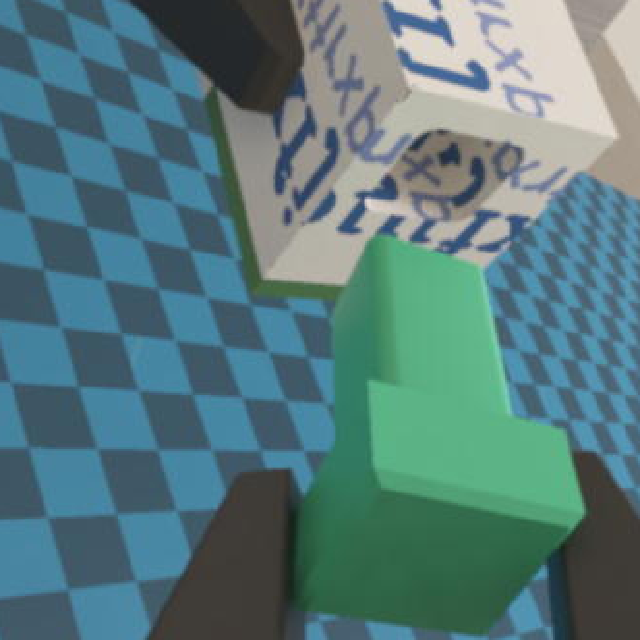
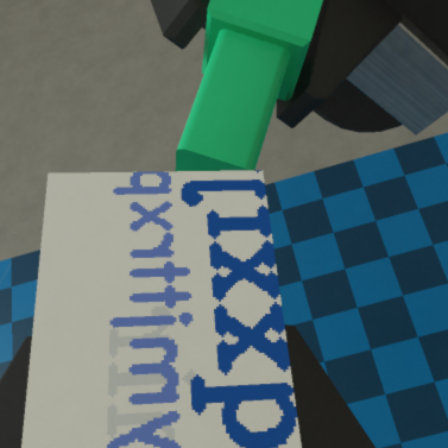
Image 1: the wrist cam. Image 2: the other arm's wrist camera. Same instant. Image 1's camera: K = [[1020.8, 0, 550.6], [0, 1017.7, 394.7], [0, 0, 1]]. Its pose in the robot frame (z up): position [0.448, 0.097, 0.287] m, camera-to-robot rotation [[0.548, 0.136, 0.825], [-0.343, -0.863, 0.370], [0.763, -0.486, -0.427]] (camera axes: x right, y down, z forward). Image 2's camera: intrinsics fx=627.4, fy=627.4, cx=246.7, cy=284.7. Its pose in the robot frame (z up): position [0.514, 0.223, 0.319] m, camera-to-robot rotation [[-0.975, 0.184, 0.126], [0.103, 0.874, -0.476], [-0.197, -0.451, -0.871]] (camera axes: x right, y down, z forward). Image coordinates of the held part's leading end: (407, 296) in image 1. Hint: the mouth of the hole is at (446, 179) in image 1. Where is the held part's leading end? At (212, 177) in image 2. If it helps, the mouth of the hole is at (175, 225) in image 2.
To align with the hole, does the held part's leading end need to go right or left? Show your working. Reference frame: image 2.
Tip at (212, 177), hole at (175, 225)
Gap along the axis ≈ 13.8 mm
Pushed straight in, it lands at (217, 240)
Its miss has a component of 41.5 px right
Scale that way ≈ 6.24 px/mm
Offset = 41.5 / 6.24 = 6.7 mm
Answer: left
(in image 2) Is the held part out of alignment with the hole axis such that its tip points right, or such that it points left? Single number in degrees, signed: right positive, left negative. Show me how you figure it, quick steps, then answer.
Tip at (212, 177)
30 mm back along its center line: (257, 41)
If it were straight, that would be at (202, 63)
The difference has a component of 53.4 px right
At about 5.1 px/mm, that's 53.4 / 5.1 = 10.5 mm
Its tail end leans asin(10.5 / 30) = 20° that way, so its tip points left
Answer: -20
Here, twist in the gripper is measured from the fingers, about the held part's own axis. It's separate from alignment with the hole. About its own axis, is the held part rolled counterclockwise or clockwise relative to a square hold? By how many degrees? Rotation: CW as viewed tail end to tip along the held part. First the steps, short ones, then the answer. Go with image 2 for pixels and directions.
Across its tip, its midline runs from (175, 165) to (248, 188)
Square in the fingers, that would run from (179, 158) to (243, 194)
So it's rolled about 26° clockwise
Answer: 26° clockwise
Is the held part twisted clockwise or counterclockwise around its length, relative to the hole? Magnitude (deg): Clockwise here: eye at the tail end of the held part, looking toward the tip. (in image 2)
4° counterclockwise
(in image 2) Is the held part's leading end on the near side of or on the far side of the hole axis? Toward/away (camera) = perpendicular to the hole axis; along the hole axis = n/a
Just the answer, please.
far side
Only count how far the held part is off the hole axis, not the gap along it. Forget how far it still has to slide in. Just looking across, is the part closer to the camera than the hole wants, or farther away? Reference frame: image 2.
farther away
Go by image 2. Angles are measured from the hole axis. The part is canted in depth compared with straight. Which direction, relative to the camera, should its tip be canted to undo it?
Toward the camera
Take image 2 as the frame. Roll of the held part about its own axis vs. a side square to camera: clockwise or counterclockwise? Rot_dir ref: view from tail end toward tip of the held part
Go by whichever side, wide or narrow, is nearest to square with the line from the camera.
clockwise
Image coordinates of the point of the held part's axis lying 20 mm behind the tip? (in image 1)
(421, 426)
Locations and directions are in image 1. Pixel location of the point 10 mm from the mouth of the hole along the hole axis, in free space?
(469, 251)
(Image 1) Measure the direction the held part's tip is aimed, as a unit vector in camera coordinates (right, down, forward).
[-0.17, -0.69, 0.70]
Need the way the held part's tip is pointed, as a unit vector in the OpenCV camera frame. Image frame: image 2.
[-0.27, 0.91, -0.31]
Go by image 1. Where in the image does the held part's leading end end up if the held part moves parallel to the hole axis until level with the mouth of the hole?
(376, 193)
